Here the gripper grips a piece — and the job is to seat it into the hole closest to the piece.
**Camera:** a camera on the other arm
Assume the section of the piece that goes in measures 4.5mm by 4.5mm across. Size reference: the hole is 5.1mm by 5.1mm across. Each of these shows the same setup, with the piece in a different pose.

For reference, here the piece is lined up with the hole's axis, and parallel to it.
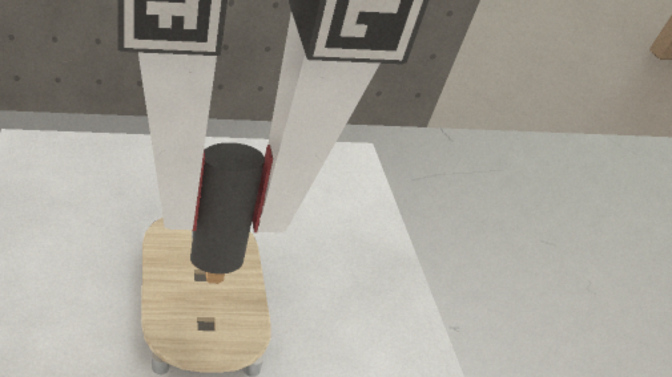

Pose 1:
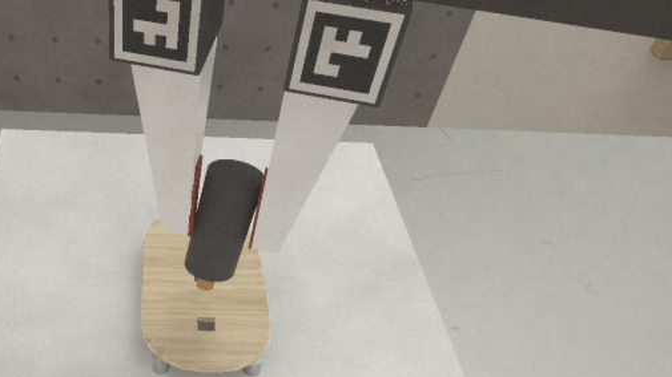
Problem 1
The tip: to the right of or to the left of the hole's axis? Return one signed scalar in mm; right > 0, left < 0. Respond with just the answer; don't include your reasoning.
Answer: -2

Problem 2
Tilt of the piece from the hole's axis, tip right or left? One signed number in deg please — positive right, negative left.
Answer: -5

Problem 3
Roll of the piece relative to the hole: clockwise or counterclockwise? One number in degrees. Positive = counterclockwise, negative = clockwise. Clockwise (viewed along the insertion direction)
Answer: -8

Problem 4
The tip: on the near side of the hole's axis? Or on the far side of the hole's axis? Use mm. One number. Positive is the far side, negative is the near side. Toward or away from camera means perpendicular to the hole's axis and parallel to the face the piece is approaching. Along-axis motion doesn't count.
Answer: +4

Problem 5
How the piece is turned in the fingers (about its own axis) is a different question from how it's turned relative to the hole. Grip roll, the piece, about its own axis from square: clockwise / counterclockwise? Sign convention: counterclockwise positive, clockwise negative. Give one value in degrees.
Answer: +7

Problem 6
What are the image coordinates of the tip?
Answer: [203, 287]

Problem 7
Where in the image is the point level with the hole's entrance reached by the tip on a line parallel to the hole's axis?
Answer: [200, 312]

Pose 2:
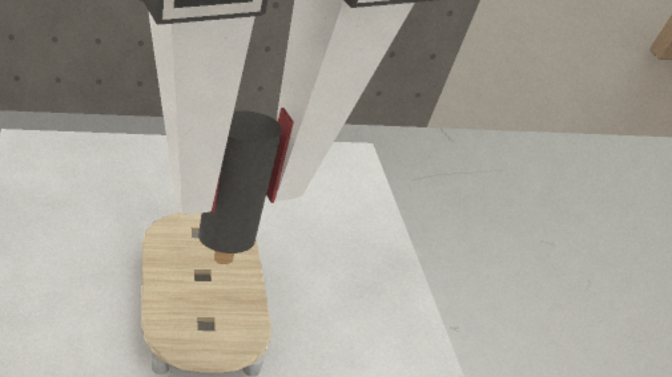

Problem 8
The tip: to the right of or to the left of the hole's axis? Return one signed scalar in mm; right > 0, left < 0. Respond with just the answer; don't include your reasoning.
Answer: +1

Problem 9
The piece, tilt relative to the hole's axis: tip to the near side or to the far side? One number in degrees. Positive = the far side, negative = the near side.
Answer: +1

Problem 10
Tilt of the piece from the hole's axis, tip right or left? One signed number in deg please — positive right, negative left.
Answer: -1

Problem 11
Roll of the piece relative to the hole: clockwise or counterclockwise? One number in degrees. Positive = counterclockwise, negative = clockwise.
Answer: -5

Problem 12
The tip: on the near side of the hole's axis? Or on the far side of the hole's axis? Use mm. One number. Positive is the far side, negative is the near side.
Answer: -3

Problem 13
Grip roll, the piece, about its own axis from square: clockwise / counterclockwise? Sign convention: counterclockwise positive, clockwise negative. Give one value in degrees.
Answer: -20

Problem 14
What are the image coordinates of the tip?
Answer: [222, 260]

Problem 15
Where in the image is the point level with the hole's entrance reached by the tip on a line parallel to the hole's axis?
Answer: [210, 331]

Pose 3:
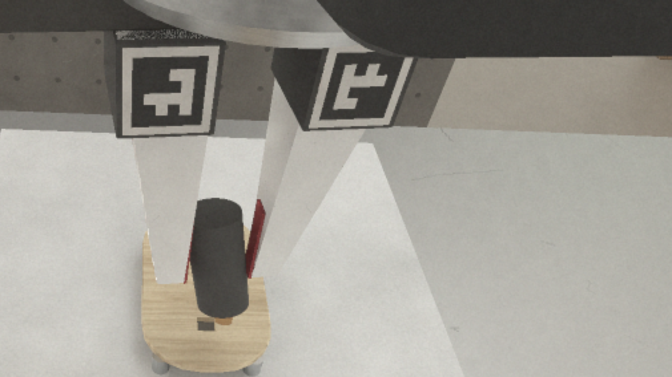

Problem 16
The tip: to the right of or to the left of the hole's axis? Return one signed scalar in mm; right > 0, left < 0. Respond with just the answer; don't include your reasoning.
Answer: +5

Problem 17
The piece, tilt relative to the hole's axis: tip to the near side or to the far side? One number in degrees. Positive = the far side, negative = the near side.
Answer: +3

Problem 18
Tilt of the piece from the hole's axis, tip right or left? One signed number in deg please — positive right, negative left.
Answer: +12

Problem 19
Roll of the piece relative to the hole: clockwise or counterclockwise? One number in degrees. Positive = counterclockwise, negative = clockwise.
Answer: -12

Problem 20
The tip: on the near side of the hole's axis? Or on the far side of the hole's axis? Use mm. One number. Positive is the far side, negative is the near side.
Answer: -4

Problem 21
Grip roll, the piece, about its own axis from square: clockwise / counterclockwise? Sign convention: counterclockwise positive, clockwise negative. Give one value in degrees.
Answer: -20

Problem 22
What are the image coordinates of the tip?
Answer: [225, 321]

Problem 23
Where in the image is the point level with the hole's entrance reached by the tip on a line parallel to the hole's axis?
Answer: [222, 337]

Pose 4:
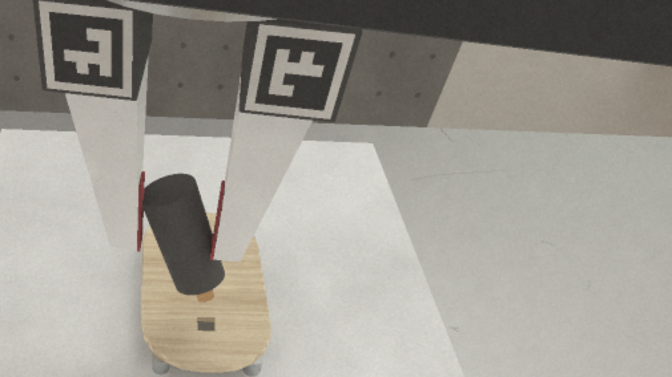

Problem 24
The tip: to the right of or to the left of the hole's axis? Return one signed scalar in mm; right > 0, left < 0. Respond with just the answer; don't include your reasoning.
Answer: -1

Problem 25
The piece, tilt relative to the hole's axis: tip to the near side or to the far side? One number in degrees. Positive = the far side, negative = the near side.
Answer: +4

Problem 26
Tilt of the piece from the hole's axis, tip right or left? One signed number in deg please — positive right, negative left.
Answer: +19

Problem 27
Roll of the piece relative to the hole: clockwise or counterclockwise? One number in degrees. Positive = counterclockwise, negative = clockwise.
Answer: +7

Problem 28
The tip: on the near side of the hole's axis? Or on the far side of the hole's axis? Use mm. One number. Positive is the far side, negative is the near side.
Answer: +1

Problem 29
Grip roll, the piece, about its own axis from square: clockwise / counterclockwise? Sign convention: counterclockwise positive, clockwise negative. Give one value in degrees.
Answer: +15

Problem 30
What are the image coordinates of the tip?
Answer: [206, 298]

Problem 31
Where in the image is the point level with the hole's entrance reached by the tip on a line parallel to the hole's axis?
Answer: [203, 321]

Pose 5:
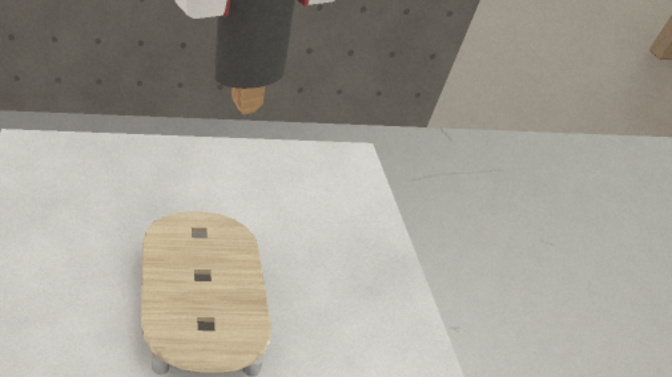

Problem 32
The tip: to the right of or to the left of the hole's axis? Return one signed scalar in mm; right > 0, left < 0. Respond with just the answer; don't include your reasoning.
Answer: +1

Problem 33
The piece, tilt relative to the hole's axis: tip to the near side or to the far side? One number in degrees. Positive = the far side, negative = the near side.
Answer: +1

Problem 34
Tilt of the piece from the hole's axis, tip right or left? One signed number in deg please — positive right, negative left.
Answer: +4

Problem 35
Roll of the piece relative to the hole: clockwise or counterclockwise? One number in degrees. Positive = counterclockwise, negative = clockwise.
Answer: +21

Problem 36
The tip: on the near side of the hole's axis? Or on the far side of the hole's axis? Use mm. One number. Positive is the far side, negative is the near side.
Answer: -5

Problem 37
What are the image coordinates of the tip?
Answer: [246, 110]

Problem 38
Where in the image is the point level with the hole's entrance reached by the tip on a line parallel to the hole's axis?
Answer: [207, 337]

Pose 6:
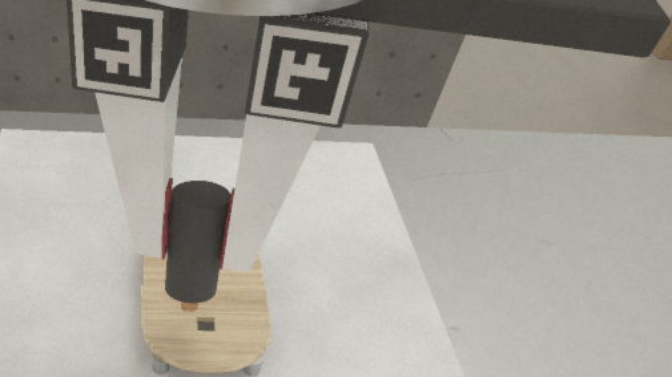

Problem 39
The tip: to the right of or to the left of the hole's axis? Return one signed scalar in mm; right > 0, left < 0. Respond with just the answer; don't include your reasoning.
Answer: -6

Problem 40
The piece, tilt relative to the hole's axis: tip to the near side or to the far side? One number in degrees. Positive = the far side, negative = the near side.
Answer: -1

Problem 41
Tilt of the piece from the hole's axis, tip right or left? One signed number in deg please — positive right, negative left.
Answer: 0

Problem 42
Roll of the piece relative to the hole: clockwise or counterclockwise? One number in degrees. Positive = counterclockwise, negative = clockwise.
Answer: -2

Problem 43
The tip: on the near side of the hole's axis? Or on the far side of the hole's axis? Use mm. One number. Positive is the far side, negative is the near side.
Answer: -2

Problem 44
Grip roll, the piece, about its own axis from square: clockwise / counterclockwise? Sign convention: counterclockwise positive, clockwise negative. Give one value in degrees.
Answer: +10

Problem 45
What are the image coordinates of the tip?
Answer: [188, 308]

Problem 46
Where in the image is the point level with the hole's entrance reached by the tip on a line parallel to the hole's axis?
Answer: [186, 327]

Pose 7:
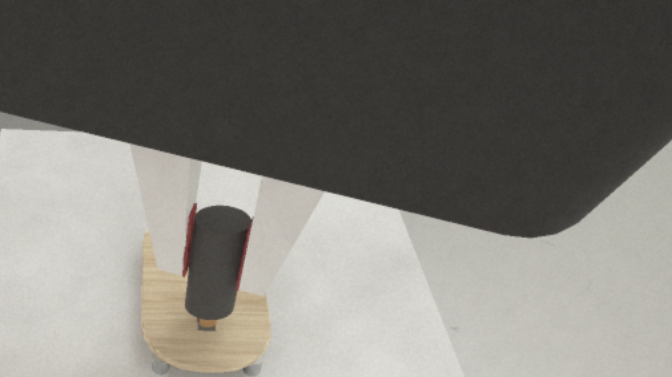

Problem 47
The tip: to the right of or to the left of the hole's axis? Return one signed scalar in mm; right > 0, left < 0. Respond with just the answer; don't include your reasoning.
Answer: 0

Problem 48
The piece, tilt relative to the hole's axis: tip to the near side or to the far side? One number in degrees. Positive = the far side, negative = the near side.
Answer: 0

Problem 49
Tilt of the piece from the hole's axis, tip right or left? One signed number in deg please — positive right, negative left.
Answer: 0

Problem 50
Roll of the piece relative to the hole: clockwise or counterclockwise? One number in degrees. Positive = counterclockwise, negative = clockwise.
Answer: 0

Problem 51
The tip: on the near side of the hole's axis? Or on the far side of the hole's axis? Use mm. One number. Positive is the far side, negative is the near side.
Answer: 0

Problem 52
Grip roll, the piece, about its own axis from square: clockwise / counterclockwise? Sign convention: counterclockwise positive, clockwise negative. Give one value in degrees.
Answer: +17

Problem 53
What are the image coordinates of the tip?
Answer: [206, 323]

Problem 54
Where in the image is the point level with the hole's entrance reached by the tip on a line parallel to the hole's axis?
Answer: [206, 324]
